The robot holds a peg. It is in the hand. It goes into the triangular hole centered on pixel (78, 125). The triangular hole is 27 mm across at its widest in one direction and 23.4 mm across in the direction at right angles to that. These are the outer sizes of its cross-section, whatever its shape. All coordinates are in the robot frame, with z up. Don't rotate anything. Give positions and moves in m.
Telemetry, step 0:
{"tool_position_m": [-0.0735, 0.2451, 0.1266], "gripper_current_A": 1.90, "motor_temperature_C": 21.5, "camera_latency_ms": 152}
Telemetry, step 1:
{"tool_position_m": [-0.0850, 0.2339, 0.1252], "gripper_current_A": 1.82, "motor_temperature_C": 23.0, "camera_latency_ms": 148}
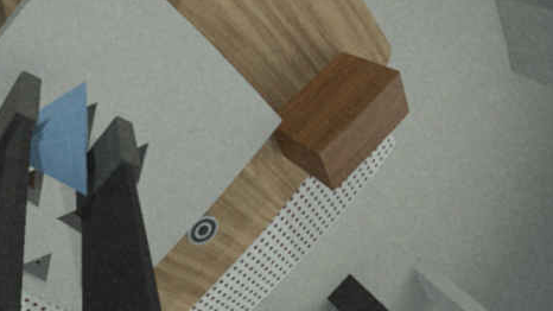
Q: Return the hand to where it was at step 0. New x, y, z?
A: [-0.0735, 0.2451, 0.1266]
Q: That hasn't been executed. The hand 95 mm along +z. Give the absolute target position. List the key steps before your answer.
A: Now at [-0.0850, 0.2339, 0.1252]
Move by [0.0000, 0.0000, 0.0950]
x: -0.0850 + 0.0000 = -0.0850
y: 0.2339 + 0.0000 = 0.2339
z: 0.1252 + 0.0950 = 0.2202
Answer: [-0.0850, 0.2339, 0.2202]
